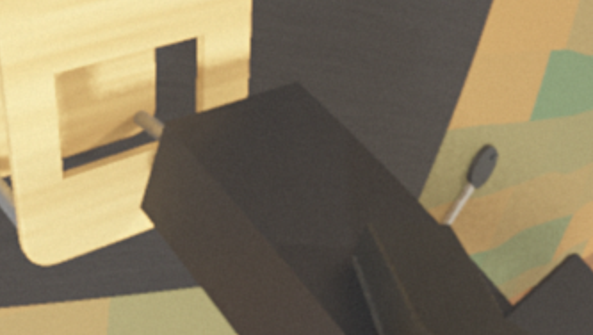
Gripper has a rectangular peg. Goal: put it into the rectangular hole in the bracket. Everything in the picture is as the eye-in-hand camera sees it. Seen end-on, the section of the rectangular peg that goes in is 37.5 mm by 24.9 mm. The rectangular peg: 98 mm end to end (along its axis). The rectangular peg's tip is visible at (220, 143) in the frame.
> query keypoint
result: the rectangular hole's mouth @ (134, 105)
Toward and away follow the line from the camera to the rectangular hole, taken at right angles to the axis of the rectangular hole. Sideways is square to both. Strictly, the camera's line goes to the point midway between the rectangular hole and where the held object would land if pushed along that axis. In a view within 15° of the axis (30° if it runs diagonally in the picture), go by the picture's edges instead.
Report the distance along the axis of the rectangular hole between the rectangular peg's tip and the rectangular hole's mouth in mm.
19 mm
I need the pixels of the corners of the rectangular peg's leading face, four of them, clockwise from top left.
(164, 122), (297, 81), (264, 160), (139, 207)
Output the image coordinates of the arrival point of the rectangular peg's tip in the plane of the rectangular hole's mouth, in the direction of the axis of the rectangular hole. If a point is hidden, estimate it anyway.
(172, 110)
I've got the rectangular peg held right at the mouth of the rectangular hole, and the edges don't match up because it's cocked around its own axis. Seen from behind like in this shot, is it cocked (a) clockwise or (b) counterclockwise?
a
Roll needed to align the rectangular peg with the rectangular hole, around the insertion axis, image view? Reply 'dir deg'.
ccw 3
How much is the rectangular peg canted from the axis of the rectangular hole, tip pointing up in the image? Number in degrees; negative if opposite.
+10
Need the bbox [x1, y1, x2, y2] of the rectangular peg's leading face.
[139, 81, 297, 207]
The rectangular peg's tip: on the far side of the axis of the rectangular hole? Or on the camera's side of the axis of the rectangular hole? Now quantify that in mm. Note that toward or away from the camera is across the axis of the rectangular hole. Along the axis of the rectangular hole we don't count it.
10 mm to the far side
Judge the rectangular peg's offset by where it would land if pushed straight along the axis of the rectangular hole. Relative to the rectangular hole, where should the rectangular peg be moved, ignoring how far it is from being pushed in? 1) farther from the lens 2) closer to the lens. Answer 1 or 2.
2
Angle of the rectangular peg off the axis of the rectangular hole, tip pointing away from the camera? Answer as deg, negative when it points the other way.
-14
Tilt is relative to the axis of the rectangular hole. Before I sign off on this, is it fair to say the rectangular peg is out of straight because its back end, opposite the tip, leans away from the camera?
Yes
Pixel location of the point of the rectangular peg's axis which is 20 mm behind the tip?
(277, 207)
